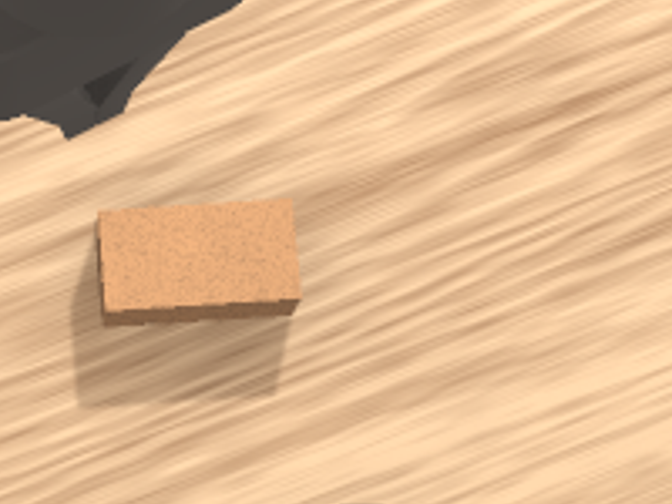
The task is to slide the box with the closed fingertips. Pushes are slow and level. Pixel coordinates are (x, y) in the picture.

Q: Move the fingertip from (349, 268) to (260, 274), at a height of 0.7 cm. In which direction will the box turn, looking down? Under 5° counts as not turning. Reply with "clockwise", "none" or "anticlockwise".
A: none
